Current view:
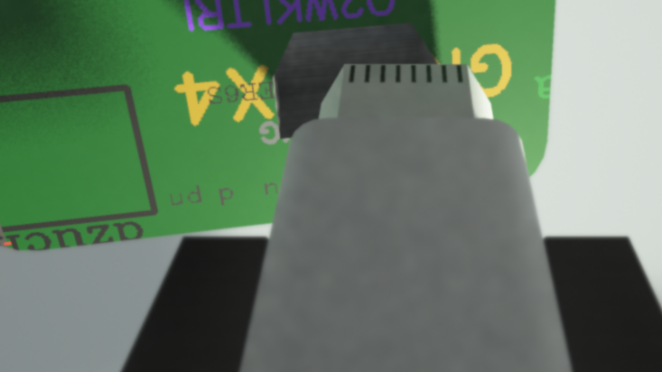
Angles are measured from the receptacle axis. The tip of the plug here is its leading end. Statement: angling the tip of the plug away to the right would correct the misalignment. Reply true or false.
false
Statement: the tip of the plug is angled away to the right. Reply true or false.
true
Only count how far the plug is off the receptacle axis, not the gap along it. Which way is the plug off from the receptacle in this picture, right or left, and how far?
Right, 4 mm
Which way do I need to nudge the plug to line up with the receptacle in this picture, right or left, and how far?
Left, 4 mm
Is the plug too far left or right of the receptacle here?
right
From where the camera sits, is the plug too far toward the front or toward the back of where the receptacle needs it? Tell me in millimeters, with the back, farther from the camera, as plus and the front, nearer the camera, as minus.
+3 mm
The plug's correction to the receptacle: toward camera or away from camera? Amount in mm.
Toward camera, 3 mm.
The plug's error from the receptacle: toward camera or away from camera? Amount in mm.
Away from camera, 3 mm.
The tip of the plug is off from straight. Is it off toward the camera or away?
toward
